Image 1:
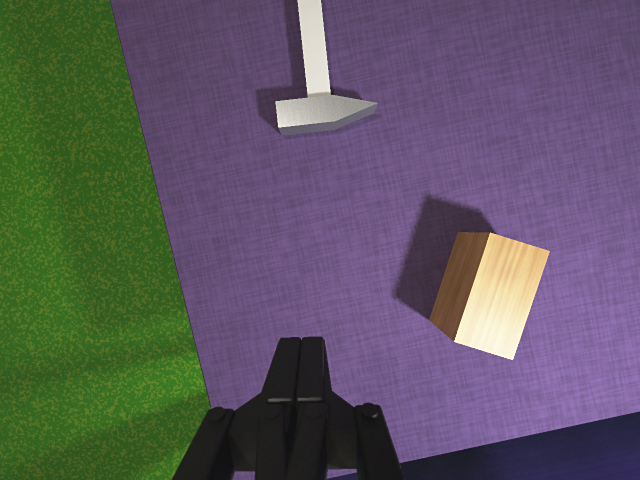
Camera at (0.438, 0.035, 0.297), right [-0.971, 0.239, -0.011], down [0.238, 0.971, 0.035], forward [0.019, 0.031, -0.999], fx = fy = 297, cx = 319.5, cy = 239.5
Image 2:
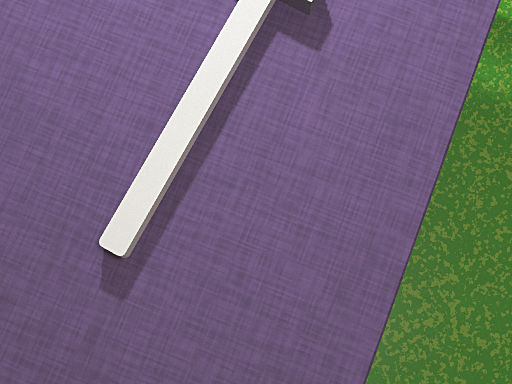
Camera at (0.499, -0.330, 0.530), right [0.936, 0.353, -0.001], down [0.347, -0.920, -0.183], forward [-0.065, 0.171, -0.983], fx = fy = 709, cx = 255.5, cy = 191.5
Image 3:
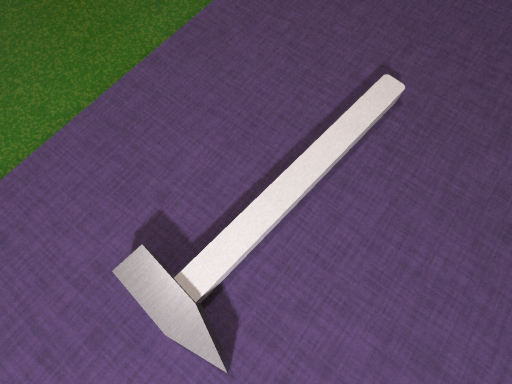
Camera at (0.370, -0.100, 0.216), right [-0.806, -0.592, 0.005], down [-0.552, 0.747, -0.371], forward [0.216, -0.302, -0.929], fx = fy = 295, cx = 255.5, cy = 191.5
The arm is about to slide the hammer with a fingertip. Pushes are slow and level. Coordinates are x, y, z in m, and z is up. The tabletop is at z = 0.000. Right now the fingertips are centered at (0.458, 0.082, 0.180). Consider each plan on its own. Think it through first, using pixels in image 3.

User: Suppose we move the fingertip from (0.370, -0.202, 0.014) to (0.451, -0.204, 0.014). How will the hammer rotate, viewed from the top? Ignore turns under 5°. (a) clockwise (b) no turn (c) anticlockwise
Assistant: Center of mass: (192, 279)
Path: (336, 190) to (250, 132)
Looking along the push, its line passes 0.112 m right of the center of mass.
Pushing on the right turns it counterclockwise.
Answer: c

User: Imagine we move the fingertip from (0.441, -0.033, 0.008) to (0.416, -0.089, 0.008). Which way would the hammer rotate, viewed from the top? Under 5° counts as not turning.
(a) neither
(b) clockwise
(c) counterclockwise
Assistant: Center of mass: (192, 279)
Path: (102, 329) to (190, 280)
Looking along the push, its line passes 0.001 m left of the center of mass.
That leaves almost no lever to turn it.
Answer: a
